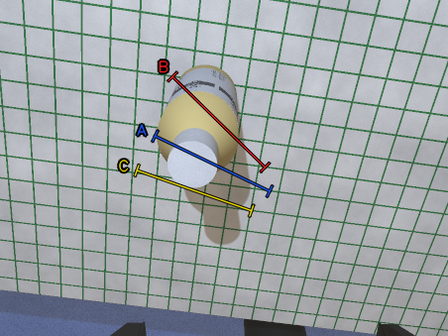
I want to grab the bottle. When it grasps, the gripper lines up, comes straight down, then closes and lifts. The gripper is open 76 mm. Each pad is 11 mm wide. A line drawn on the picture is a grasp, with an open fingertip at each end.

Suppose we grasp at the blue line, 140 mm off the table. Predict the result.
It's held firmly, and lifts cleanly.
